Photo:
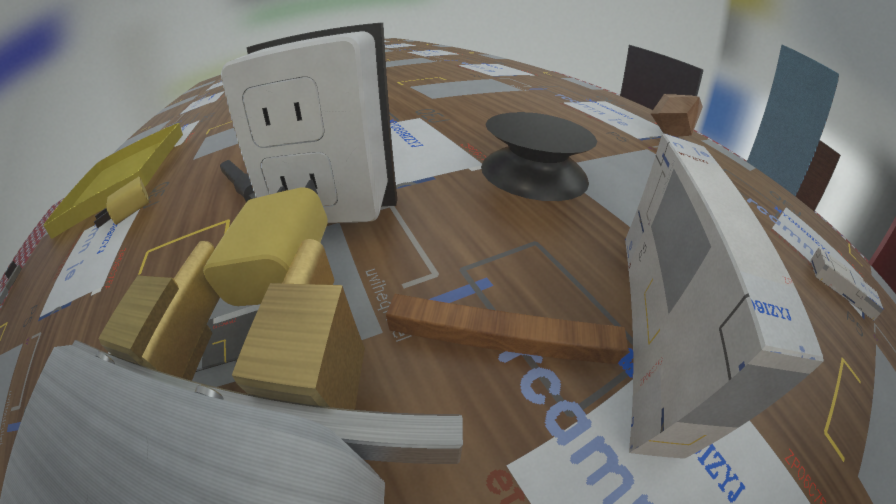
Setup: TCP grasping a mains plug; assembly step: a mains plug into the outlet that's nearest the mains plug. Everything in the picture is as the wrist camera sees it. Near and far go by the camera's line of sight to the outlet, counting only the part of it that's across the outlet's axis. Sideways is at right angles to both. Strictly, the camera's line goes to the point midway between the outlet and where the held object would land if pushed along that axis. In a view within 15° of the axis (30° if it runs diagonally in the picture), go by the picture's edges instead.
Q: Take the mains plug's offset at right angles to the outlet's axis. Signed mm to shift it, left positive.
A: 2 mm

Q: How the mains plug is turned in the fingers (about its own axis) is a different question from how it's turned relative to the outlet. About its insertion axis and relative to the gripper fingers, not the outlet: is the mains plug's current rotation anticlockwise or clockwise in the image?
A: anticlockwise

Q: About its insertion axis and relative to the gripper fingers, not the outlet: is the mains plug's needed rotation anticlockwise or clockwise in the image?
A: clockwise

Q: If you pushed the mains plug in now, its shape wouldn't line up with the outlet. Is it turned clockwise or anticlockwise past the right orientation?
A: It's turned anticlockwise past it.

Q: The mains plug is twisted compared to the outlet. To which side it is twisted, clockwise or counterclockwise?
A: Counterclockwise

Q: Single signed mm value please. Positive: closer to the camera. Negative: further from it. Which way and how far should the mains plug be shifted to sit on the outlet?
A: 2

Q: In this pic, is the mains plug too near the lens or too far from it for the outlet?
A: Too far
